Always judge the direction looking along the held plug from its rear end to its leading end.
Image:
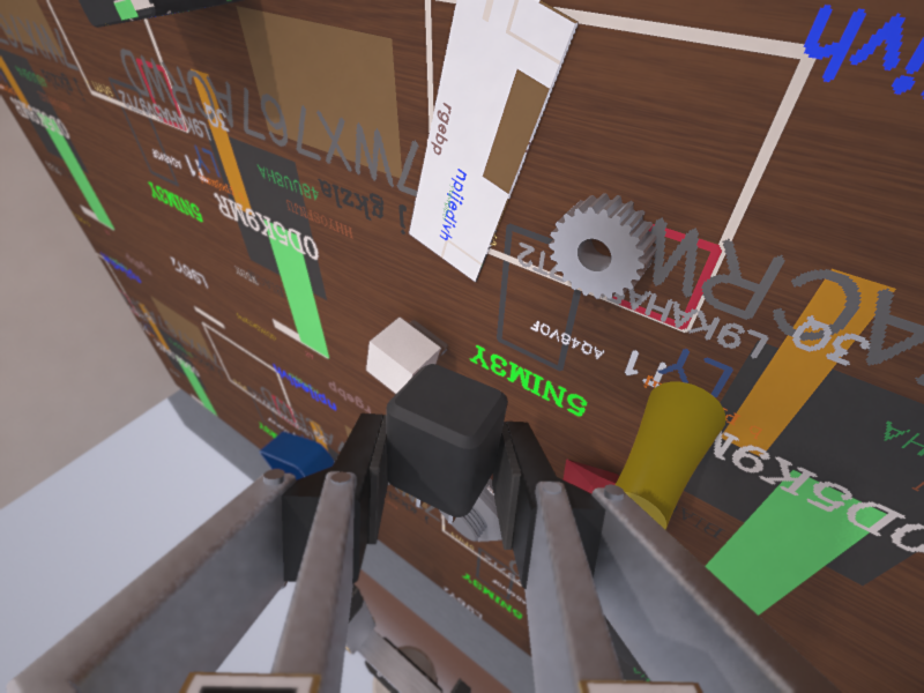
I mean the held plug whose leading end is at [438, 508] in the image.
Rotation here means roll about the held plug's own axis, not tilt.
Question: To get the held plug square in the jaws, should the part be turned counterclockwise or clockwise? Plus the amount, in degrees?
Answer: 28° counterclockwise
